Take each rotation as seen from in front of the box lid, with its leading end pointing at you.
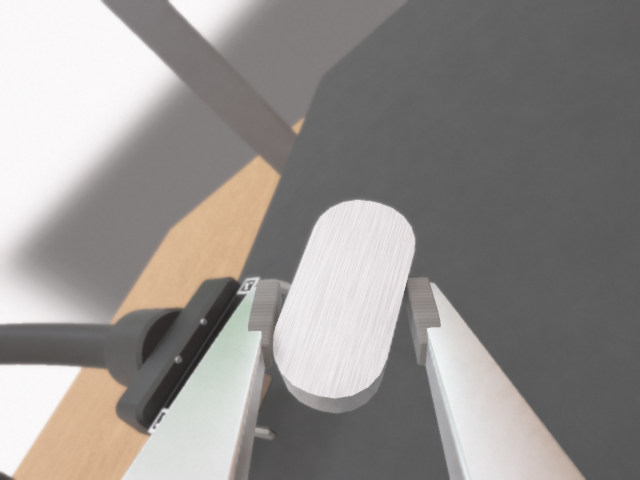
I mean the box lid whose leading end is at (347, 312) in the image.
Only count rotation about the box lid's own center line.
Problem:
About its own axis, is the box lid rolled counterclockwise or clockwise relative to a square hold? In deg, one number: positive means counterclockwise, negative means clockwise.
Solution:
18
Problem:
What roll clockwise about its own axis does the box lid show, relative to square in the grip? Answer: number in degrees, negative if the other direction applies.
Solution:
-18
